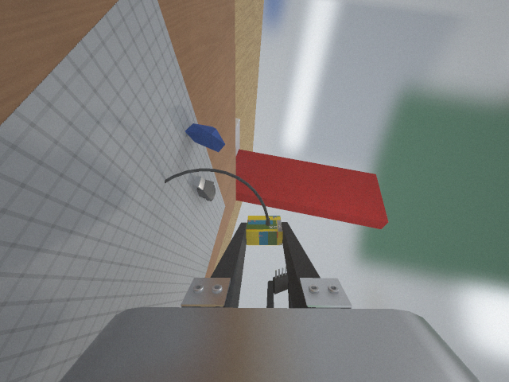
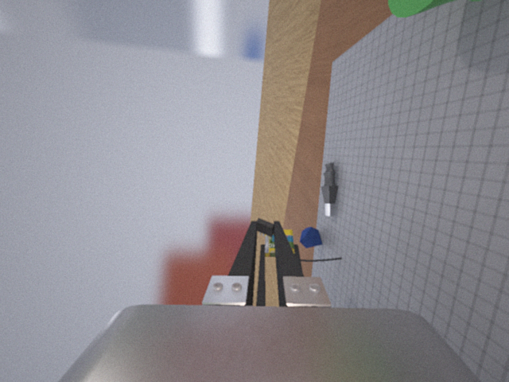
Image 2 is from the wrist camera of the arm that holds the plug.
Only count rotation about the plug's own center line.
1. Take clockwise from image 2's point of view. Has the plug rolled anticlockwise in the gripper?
No
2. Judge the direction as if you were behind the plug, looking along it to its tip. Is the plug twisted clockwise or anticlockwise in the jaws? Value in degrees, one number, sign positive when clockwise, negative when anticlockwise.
24
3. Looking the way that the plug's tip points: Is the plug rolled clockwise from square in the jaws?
Yes
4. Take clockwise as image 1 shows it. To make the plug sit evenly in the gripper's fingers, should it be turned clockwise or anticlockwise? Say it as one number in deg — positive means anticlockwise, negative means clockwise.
-24
